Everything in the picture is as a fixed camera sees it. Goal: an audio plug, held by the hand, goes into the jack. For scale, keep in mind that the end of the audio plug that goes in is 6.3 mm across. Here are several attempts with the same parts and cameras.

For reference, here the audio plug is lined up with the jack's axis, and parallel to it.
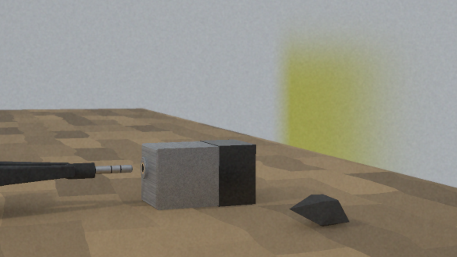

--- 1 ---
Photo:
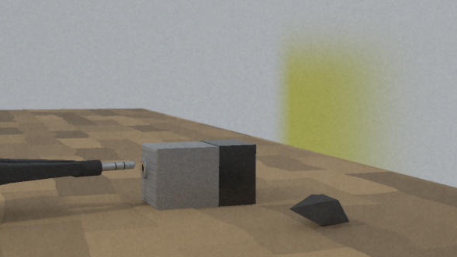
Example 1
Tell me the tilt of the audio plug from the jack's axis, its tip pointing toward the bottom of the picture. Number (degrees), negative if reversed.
-2
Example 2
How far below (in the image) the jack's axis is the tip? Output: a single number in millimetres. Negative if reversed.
-3
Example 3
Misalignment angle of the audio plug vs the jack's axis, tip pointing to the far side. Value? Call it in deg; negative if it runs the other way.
16

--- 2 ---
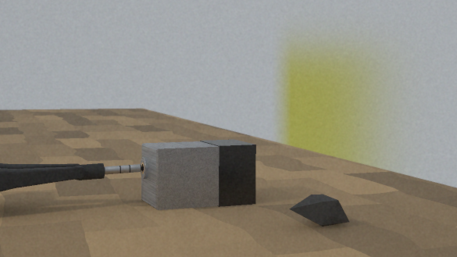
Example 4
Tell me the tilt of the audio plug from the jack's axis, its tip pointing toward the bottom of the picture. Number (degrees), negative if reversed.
-2
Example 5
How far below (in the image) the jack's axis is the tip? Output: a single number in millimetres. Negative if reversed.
0
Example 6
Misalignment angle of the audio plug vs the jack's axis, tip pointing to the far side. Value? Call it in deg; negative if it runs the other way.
-3

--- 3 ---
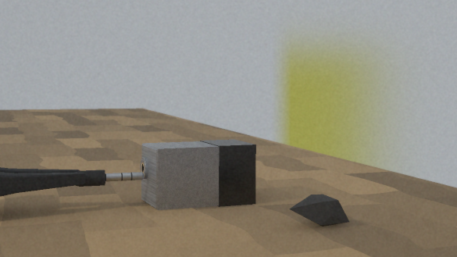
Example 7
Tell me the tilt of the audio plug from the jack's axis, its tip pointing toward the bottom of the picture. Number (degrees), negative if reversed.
0
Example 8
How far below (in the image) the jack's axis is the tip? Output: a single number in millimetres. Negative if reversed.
6
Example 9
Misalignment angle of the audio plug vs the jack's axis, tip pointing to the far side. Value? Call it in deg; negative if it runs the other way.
-5

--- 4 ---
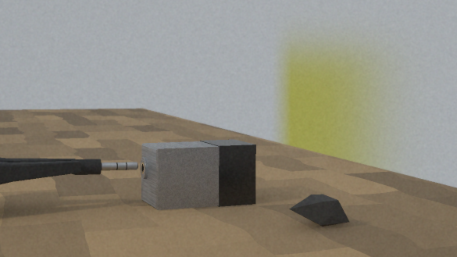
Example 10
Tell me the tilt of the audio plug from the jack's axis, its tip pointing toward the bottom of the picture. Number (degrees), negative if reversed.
2
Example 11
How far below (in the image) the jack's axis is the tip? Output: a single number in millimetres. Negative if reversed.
-2
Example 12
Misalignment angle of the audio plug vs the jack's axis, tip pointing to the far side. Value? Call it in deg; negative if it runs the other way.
1

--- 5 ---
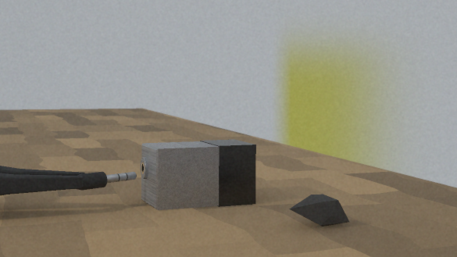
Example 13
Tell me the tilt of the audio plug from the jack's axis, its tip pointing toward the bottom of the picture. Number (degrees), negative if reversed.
-3
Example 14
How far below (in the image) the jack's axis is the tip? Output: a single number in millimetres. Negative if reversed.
6
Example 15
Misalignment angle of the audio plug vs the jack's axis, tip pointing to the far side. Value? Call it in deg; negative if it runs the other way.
22

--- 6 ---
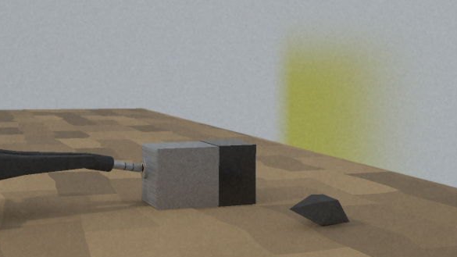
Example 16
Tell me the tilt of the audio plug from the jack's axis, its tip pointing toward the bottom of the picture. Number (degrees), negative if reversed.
9
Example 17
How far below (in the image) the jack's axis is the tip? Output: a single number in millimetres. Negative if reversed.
0
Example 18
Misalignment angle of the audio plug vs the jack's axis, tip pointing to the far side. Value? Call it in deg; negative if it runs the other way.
23
